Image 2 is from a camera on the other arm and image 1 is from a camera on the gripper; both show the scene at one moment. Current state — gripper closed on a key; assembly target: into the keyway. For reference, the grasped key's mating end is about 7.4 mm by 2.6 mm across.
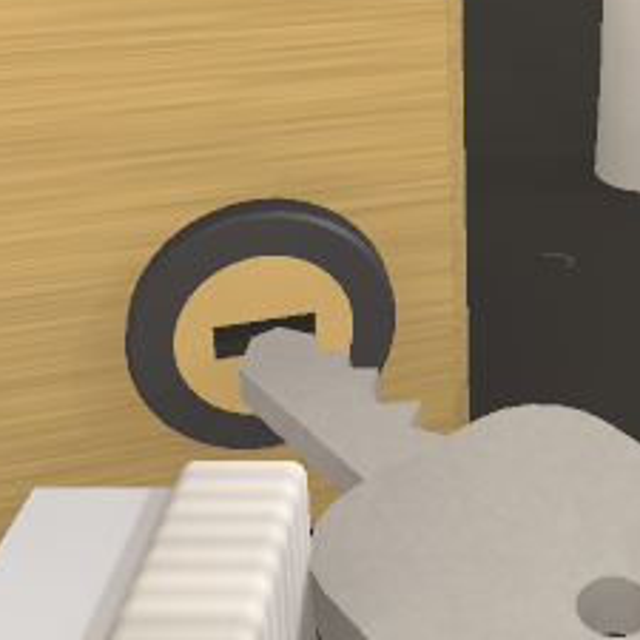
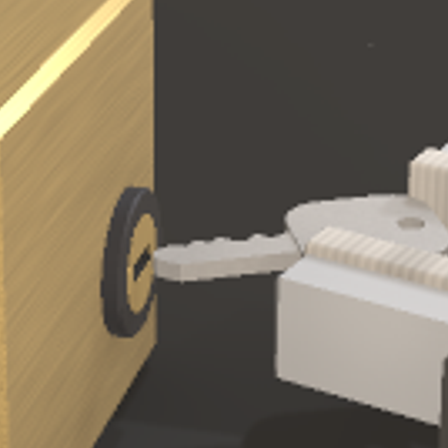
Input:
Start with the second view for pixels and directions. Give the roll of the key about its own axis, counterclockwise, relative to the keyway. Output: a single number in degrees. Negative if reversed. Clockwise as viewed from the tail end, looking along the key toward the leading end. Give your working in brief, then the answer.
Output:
Across its leading end, its midline runs from (153, 255) to (154, 272)
Matched to the keyway, that would run from (153, 255) to (154, 272)
So it's rolled about 0°
Final answer: 0

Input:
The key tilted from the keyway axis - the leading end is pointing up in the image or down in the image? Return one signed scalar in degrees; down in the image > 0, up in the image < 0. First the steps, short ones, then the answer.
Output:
Leading end at (154, 263)
30 mm back along its center line: (366, 240)
If it were straight, that would be at (370, 287)
The difference has a component of 47.8 px up in the image
At about 7.45 px/mm, that's 47.8 / 7.45 = 6.4 mm
Its tail end leans asin(6.4 / 30) = 12° that way, so its leading end points down in the image
Final answer: 12

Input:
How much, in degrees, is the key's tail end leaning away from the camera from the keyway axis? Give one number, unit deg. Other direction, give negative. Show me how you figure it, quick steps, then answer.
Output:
If it were straight, the key would be seen about 75° from end-on
It's seen about 98° from end-on
Its tail end leans 98 - 75 = 23° away from the camera, so its leading end points towards the camera
Final answer: 23
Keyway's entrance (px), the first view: (265, 335)
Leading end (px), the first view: (266, 347)
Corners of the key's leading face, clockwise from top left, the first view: (251, 338), (278, 326), (280, 357), (254, 368)
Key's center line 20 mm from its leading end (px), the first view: (424, 478)
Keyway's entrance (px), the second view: (141, 262)
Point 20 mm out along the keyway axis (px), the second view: (284, 278)
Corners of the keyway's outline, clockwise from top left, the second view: (149, 241), (149, 260), (133, 284), (133, 265)
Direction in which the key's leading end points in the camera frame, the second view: [-0.98, 0.07, -0.20]
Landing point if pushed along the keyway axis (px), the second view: (141, 262)
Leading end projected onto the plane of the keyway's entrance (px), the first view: (265, 335)

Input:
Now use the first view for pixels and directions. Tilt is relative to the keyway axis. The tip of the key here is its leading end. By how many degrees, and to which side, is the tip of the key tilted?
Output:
26° to the left

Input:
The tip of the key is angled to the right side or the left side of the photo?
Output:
It is angled to the left side.
